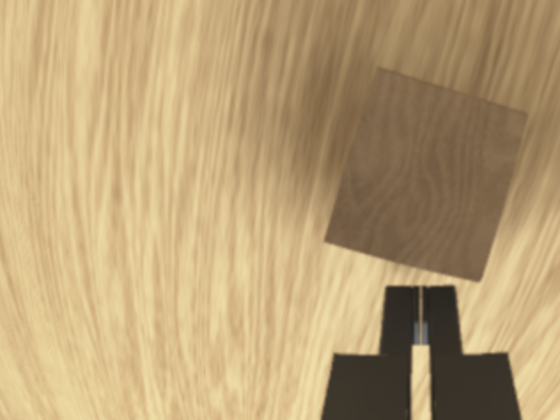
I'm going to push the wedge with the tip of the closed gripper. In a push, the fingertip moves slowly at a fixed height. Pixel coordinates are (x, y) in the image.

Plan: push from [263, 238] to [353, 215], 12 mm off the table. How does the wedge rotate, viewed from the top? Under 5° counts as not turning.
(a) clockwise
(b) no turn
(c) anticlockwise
b

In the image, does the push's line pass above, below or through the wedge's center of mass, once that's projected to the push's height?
Through it

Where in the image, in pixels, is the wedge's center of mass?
[422, 189]
